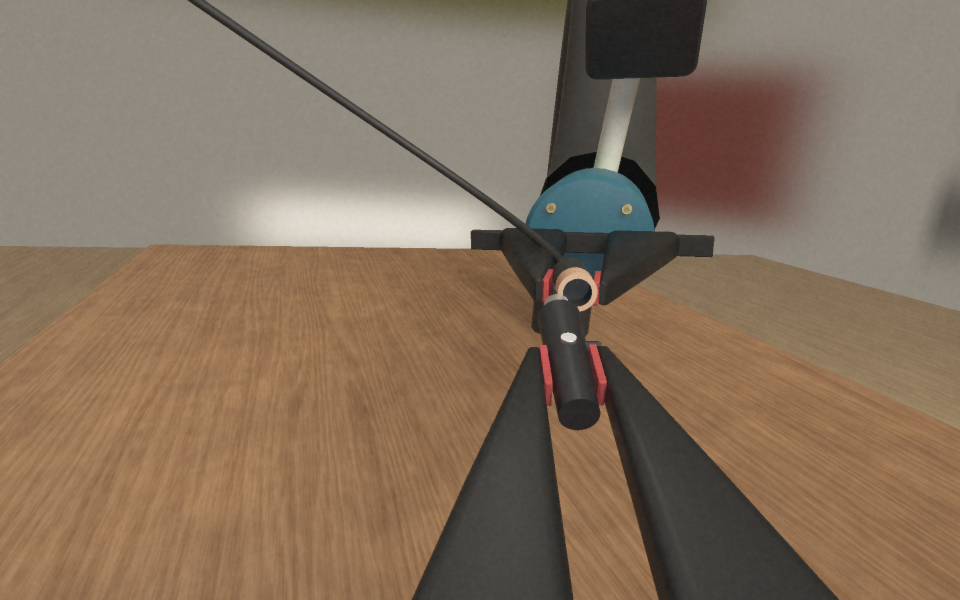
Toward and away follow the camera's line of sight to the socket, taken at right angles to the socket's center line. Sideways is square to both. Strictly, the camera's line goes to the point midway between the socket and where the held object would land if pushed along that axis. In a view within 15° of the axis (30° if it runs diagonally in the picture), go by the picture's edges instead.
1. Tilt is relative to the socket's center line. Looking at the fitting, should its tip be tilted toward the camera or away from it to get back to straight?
away
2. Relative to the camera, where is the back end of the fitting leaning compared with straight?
Away from the camera
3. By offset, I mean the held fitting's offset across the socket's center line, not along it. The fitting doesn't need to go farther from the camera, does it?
No, it doesn't.
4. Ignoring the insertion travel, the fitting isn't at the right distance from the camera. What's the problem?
It's too far from the camera.
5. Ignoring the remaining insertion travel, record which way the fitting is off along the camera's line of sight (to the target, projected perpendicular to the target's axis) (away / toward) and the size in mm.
Away, 0.9 mm
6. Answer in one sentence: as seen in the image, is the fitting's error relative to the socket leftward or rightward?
Its error is leftward.
